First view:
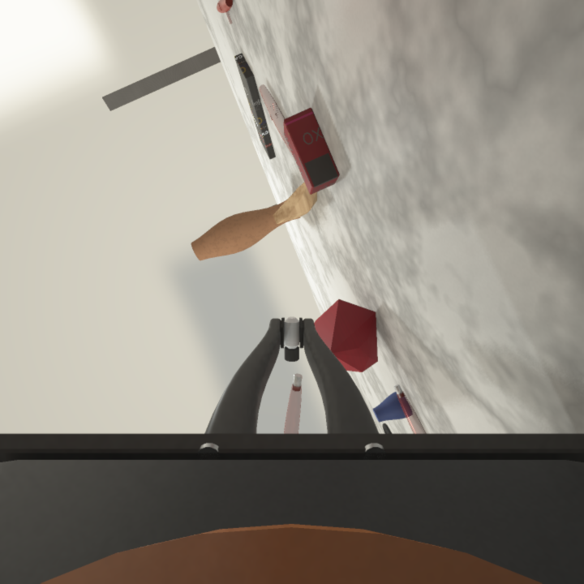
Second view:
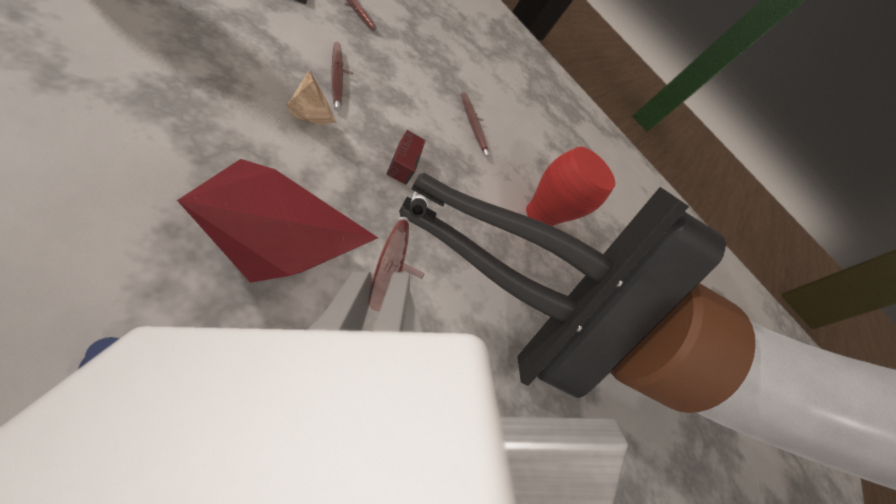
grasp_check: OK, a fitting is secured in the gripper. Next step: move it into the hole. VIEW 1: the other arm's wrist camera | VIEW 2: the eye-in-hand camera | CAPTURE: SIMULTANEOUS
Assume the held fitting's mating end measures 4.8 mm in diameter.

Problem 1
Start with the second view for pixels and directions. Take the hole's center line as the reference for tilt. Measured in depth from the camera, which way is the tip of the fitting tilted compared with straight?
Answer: Away from the camera
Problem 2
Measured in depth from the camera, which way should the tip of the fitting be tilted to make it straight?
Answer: Toward the camera
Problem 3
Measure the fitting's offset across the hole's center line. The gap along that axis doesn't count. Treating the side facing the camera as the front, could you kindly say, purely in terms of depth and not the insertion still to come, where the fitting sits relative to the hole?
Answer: Behind it
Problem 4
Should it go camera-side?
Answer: Yes.
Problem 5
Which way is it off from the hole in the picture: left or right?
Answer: Left
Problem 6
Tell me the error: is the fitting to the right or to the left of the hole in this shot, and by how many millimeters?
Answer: To the left, 5 millimeters
